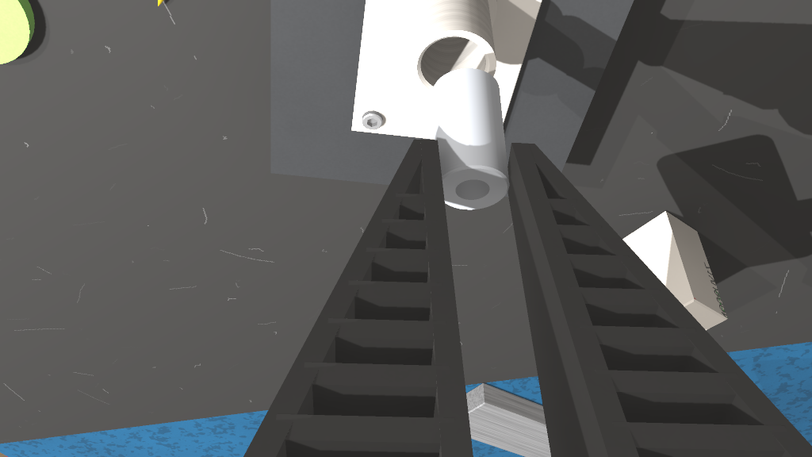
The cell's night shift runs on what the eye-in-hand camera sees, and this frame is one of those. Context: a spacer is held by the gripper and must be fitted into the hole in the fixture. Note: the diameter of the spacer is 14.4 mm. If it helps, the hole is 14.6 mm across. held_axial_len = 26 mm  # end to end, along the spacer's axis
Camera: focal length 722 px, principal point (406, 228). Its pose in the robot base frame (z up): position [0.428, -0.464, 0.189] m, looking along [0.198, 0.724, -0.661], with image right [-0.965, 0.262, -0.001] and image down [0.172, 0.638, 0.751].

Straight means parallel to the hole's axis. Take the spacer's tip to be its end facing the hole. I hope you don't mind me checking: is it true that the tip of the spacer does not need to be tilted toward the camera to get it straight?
Yes
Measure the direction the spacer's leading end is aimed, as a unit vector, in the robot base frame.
[-0.03, -0.14, -0.99]
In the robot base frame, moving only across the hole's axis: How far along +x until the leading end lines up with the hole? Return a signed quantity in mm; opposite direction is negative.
2
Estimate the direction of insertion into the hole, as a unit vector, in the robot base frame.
[0.00, 0.00, -1.00]
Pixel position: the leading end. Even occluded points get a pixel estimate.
(465, 92)
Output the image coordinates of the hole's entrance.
(453, 67)
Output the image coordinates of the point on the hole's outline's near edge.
(451, 39)
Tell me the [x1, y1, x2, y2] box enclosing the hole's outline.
[420, 39, 486, 93]
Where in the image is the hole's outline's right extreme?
(486, 63)
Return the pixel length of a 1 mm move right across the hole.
4.5
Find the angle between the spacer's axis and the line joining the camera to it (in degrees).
46°
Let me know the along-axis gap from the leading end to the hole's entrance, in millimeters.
9 mm
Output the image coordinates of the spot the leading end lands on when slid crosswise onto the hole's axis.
(455, 93)
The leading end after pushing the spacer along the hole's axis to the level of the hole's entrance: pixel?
(463, 66)
